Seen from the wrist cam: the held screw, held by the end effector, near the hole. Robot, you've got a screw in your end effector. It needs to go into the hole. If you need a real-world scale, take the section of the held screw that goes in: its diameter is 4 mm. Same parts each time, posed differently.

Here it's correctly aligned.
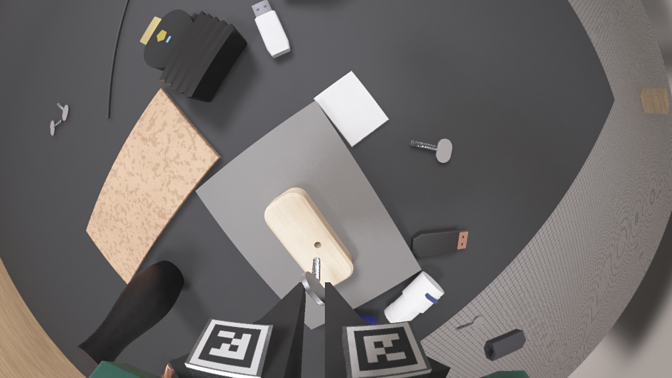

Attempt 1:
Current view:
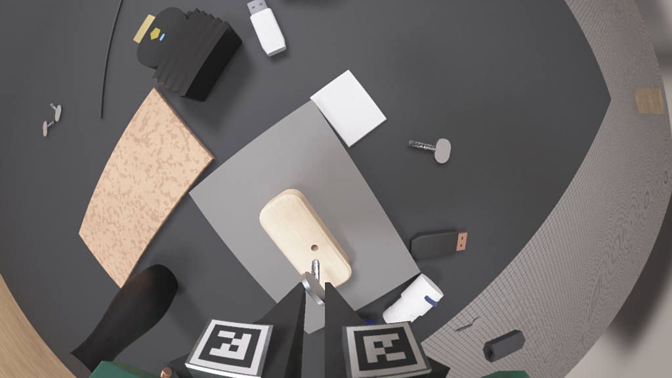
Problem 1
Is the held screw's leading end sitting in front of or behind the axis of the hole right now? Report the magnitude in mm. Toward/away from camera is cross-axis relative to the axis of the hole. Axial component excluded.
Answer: behind, 1.5 mm

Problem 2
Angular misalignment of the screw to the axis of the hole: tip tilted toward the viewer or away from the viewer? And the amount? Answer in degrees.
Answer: away, 2°

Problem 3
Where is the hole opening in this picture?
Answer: (314, 248)

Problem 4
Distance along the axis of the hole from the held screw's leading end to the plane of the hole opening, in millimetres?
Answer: 13.9 mm

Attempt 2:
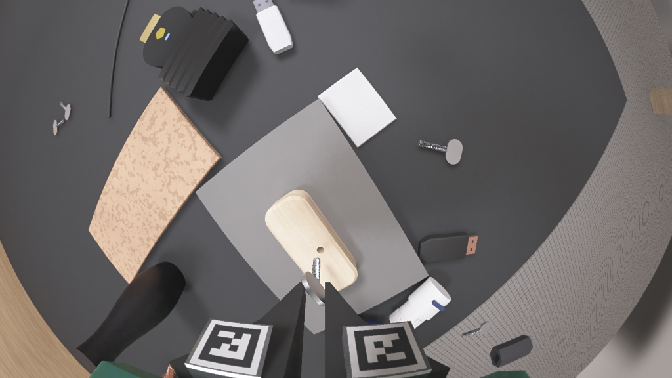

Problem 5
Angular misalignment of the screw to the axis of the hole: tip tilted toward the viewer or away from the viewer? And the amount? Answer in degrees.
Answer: away, 1°

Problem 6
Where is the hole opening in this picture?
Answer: (320, 250)

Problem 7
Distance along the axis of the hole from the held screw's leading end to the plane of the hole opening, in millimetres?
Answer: 11.7 mm

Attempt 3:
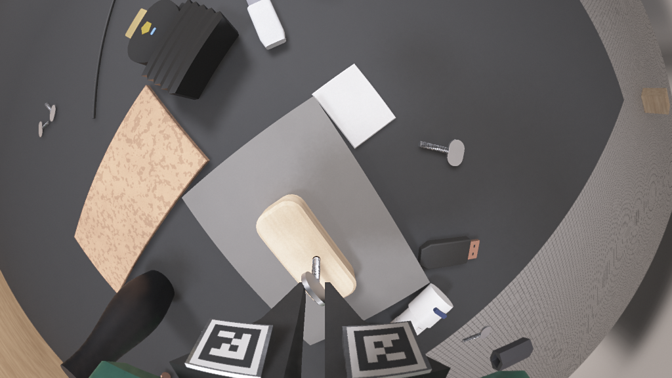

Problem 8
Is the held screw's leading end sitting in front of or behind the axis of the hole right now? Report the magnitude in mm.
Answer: in front, 0.1 mm

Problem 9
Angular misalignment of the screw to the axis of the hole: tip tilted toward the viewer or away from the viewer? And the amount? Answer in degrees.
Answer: 0°

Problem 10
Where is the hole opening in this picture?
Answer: (316, 259)

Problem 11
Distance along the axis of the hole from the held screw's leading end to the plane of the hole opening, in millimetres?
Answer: 1.0 mm

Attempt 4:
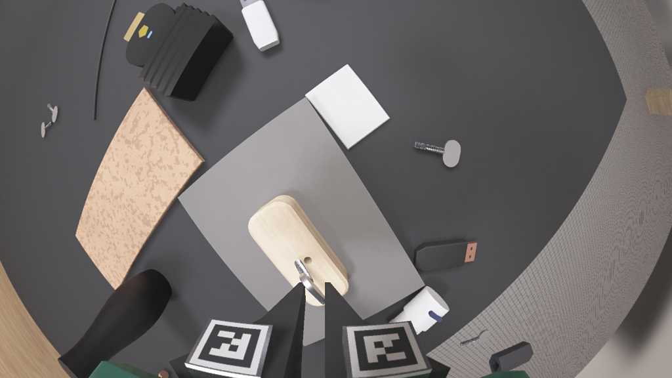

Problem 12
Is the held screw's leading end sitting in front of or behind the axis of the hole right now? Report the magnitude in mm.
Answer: behind, 1.2 mm

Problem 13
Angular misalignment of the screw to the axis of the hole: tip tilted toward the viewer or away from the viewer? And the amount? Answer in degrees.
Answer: away, 6°

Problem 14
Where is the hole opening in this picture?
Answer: (307, 260)

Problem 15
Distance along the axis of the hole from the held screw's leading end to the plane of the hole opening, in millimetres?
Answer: 2.3 mm

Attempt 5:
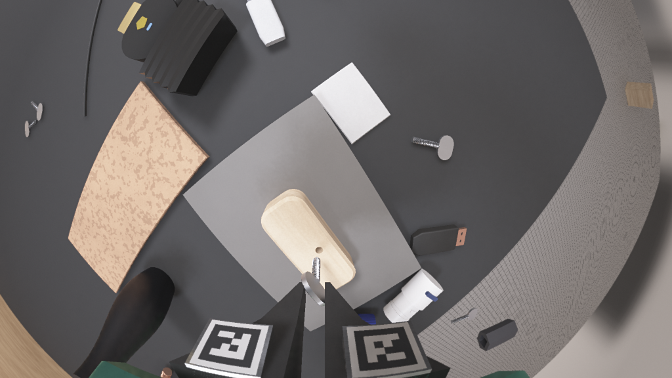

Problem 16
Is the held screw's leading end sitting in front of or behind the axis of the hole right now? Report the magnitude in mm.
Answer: in front, 0.2 mm

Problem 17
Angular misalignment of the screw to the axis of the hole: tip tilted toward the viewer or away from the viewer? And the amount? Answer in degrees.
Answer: away, 4°

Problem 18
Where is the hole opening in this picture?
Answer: (319, 250)

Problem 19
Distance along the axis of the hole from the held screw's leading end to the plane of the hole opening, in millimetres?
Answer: 10.2 mm

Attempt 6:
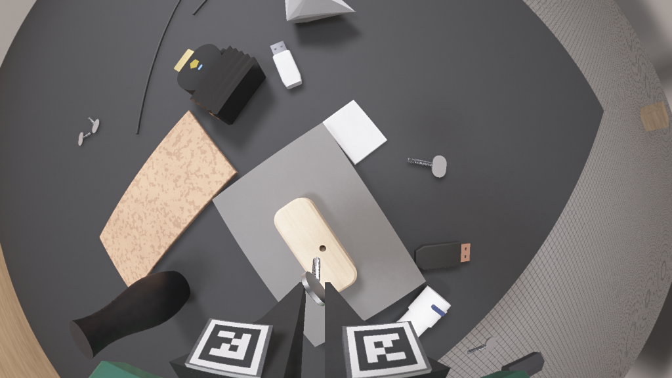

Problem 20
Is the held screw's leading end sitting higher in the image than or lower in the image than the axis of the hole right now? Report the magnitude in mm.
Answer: lower, 0.7 mm

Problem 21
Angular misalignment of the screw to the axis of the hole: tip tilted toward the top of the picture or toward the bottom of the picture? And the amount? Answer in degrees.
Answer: up, 14°

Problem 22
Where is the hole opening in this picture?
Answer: (322, 248)

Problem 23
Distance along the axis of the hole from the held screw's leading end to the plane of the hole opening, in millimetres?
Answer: Can't tell exactly from nearly end-on: roughly 15 to 31 mm. A look from the side would settle it.
